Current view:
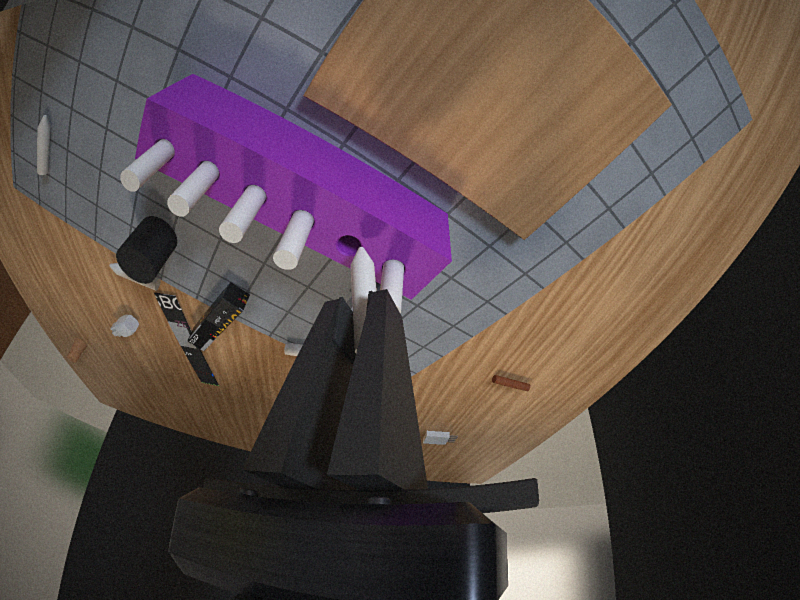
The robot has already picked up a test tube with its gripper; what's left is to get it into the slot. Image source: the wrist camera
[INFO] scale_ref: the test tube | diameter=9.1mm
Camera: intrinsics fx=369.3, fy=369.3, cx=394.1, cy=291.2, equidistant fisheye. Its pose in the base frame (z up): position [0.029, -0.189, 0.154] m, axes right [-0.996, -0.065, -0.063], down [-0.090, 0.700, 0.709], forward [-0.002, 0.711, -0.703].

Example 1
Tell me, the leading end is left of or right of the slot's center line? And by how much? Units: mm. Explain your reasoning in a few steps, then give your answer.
Leading end at (361,248), slot at (349,245)
Gap along the axis ≈ 4.4 mm
Pushed straight in, it lands at (362,242)
Its miss has a component of 12.4 px right
Scale that way ≈ 2.45 px/mm
Offset = 12.4 / 2.45 = 5.1 mm
Final answer: right, 5.1 mm
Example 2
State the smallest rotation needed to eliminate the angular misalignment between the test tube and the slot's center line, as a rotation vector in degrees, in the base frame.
[13, 10, 0]
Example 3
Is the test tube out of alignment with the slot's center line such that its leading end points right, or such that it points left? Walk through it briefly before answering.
Leading end at (361,248)
20 mm back along its center line: (364,291)
If it were straight, that would be at (354,283)
The difference has a component of 11.8 px right
At about 2.77 px/mm, that's 11.8 / 2.77 = 4.3 mm
Its back end leans asin(4.3 / 20) = 12° that way, so its leading end points left
Final answer: left
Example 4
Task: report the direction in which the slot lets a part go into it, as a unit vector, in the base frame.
[0.00, 0.00, -1.00]
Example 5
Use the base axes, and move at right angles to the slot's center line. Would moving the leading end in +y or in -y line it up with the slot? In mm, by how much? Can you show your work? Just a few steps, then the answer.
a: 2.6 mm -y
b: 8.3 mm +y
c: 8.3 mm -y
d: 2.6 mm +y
Move right ≈ -5.1 mm, along [-0.98, 0.18, 0.00]
Move away from the camera ≈ 3.6 mm, along [0.18, 0.98, 0.00]
y: -5.1 × 0.18 + 3.6 × 0.98 = 2.6 mm
Final answer: d
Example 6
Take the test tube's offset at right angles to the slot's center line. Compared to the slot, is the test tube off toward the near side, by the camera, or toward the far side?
Toward the near side, 3.6 mm.
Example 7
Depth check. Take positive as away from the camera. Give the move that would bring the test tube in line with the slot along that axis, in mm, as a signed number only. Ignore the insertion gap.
+3.6
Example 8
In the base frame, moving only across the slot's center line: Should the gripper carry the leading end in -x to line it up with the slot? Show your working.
Move right ≈ -5.1 mm, along [-0.98, 0.18, 0.00]
Move away from the camera ≈ 3.6 mm, along [0.18, 0.98, 0.00]
x: -5.1 × -0.98 + 3.6 × 0.18 = 5.6 mm
Final answer: no
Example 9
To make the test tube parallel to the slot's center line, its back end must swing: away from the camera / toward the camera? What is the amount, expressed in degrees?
toward, 11 degrees
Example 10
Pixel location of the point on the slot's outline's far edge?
(347,254)
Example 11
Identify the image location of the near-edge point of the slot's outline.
(351,236)
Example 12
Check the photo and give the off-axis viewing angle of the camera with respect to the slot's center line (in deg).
40 degrees
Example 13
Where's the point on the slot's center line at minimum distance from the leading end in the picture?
(347,252)
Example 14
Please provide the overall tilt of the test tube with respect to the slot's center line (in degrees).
16 degrees
